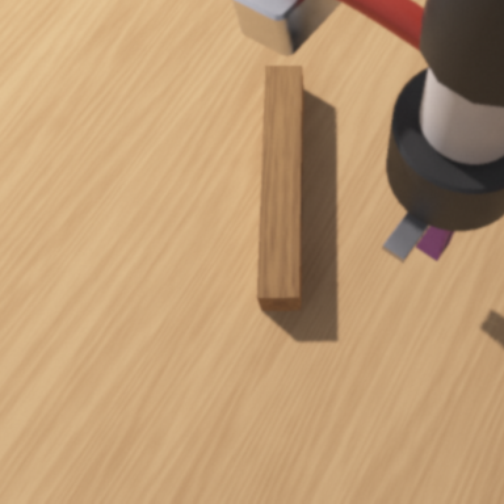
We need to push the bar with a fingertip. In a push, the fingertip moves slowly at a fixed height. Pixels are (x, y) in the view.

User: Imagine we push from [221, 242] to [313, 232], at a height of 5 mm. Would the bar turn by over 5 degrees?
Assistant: Yes.
